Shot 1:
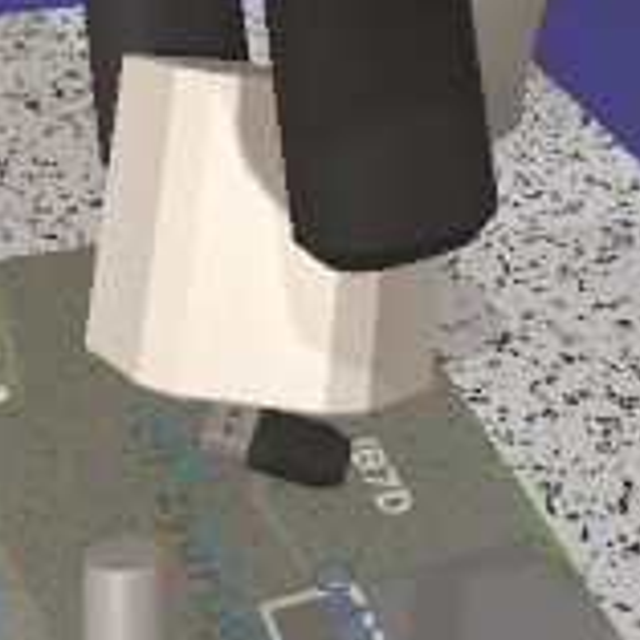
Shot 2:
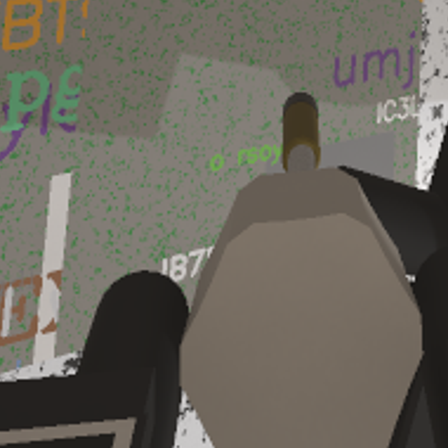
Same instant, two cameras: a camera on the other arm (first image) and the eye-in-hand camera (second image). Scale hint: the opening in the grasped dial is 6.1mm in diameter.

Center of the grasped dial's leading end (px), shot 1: (257, 364)
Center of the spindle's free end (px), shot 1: (123, 553)
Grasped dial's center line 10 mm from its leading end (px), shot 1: (272, 234)
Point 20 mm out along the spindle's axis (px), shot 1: (122, 275)
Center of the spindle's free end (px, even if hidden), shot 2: (305, 321)
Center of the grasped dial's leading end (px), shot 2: (300, 275)
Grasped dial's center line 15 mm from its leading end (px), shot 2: (302, 320)
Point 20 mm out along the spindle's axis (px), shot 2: (307, 415)
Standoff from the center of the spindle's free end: 11.4 mm
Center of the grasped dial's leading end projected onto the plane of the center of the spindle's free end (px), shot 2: (300, 234)
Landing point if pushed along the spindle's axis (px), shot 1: (260, 517)

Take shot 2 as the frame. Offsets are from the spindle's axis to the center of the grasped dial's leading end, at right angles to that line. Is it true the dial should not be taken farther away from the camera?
No

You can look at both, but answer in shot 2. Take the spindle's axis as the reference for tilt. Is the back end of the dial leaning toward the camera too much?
Yes

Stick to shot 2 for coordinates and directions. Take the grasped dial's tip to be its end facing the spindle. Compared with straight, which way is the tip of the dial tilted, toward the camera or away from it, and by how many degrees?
Away from the camera, 9°

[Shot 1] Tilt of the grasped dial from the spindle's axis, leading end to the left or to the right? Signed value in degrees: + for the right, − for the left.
-8

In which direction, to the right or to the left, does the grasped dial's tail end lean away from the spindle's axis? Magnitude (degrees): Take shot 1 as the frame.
8 degrees right
